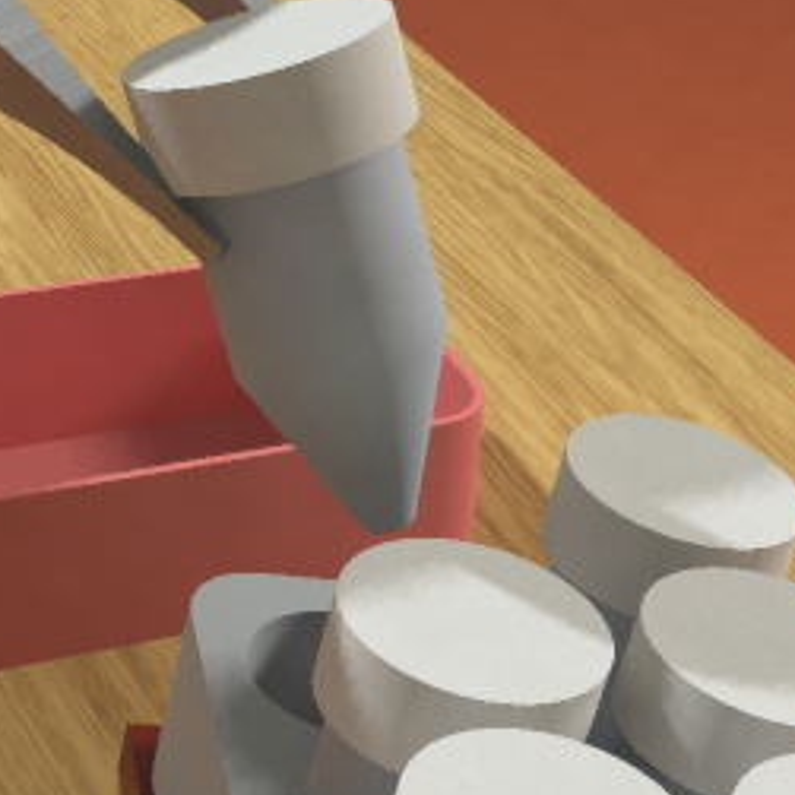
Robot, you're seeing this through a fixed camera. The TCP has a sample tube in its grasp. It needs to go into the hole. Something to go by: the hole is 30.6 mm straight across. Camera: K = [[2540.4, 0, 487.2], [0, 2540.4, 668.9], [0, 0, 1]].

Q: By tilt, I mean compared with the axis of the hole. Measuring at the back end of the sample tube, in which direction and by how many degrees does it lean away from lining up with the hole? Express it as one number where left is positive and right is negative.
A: +28°
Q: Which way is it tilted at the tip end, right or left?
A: right
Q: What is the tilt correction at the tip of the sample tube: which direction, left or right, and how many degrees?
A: Left, 28°
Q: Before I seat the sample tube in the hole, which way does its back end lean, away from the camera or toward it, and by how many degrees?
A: Away from the camera, by 3 degrees.
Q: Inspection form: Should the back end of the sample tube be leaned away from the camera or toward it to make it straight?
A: The back end should be leaned 3° toward the camera.
